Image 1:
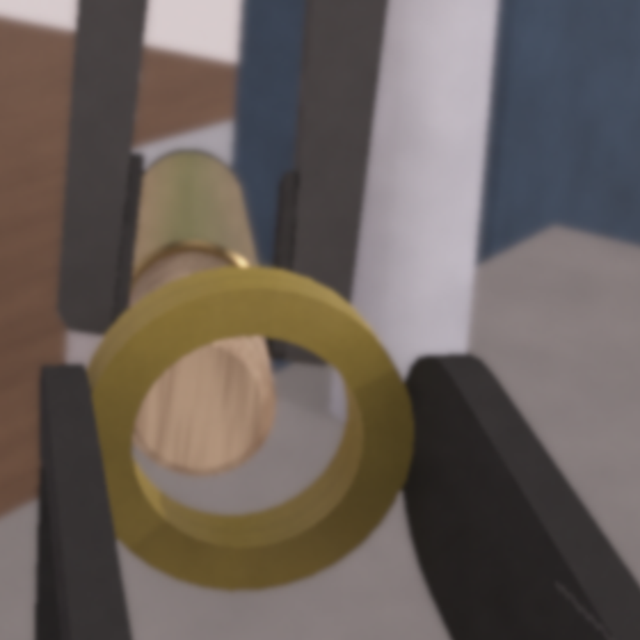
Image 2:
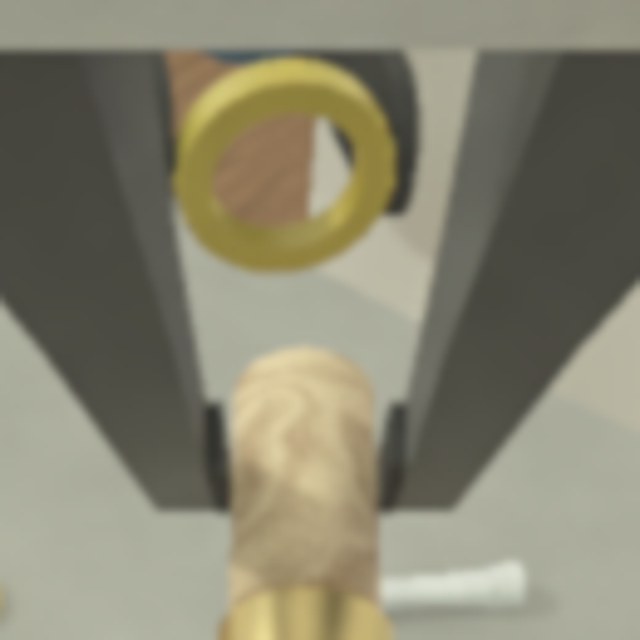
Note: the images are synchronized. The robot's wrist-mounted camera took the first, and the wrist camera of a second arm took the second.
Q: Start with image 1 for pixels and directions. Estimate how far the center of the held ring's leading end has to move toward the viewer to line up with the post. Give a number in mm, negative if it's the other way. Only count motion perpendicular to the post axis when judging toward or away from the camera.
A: -8

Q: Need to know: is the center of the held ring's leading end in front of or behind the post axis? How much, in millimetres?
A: In front, 8 mm

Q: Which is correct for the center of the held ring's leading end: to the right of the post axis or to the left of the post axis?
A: Right

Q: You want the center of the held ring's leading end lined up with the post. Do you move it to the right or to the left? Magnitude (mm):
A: Left, 4 mm

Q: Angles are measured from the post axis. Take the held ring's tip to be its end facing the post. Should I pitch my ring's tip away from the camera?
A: Yes.

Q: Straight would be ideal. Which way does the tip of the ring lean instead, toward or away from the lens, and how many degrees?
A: Toward the lens, 8.8°

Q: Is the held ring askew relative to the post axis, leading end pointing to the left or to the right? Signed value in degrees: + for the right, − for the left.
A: -8.5

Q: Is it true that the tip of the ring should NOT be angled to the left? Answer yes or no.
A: yes

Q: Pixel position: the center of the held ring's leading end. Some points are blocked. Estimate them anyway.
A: (235,414)

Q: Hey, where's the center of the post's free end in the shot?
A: (196,405)

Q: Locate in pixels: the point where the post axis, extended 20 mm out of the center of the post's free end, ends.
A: (199,482)

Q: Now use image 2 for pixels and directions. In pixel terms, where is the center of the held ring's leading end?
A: (287,184)

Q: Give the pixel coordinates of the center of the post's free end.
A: (304,387)

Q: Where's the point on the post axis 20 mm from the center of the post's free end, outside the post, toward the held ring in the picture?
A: (303,268)

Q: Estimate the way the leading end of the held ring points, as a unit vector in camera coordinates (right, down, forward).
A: [0.17, 0.77, -0.62]

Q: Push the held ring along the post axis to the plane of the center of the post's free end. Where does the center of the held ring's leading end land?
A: (286,335)

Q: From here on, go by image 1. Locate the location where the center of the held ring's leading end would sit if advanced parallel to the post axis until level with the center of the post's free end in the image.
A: (225,327)
